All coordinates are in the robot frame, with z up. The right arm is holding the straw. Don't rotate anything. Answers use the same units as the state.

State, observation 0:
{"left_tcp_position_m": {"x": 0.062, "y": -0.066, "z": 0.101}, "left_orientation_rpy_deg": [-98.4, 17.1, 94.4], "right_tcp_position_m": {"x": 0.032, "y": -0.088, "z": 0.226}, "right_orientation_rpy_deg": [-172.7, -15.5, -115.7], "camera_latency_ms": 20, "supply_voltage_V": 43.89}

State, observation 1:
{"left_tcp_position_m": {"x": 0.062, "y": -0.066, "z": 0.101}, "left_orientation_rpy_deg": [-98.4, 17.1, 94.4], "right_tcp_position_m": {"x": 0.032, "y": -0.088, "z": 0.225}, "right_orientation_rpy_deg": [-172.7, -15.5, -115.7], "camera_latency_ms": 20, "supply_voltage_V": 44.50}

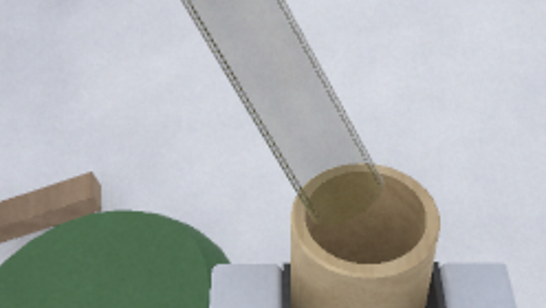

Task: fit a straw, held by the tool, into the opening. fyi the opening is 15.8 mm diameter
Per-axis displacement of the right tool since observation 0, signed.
{"x": 0.000, "y": 0.000, "z": -0.001}
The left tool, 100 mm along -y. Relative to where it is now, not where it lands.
{"x": 0.000, "y": -0.100, "z": 0.000}
